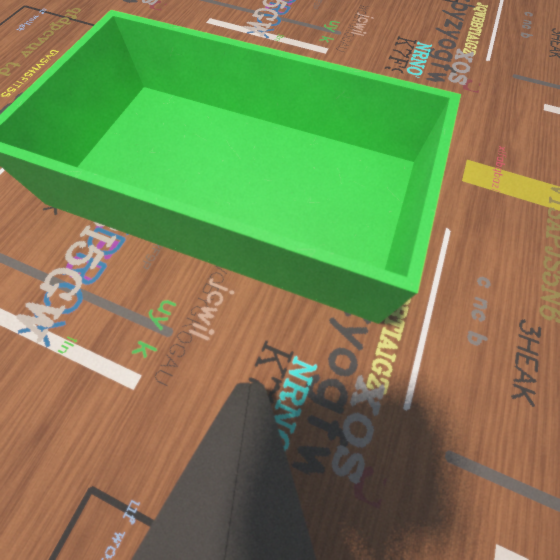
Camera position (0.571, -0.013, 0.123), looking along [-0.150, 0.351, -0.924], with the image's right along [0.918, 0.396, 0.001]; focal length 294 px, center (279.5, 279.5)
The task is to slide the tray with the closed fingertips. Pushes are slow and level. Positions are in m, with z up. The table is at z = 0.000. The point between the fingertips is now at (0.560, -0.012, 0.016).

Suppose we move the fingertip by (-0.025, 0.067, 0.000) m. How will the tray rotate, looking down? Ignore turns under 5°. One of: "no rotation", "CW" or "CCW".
CCW

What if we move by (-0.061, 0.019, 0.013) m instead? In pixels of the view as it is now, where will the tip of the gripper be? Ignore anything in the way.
(115, 260)

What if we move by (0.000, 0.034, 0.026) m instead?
(291, 273)

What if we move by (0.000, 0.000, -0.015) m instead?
(254, 388)

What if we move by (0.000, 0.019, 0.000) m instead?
(273, 335)
